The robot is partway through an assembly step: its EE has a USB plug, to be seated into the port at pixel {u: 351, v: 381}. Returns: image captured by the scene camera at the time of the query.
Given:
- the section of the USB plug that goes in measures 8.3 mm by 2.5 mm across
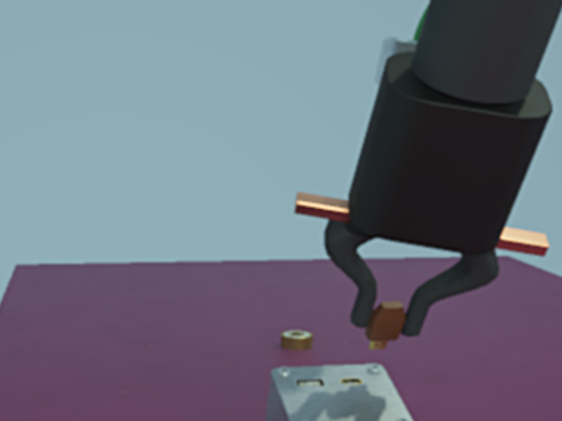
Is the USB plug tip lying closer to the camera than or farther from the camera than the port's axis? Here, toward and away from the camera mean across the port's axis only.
farther
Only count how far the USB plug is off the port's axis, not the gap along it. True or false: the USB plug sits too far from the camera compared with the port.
True
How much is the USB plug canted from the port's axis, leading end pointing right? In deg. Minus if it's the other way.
-6
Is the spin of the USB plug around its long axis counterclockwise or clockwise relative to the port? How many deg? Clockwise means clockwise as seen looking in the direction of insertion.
Unclear from this view: somewhere between 22° clockwise and 14° counterclockwise. A closer look or another angle would help.
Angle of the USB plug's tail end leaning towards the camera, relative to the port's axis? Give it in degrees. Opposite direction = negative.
6
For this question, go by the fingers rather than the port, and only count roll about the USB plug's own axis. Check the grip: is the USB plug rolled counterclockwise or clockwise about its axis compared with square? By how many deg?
Can't tell exactly from this view: somewhere between 5° clockwise and 32° counterclockwise. A closer look or another angle would help.
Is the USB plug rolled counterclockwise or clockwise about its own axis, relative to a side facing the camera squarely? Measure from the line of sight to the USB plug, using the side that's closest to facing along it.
counterclockwise
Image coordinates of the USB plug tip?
[377, 347]
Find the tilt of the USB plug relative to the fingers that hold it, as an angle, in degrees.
1
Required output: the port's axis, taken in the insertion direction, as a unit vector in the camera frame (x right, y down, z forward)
[-0.02, 0.84, 0.55]
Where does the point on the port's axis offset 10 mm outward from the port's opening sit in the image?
[354, 363]
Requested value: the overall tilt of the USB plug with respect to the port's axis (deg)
9
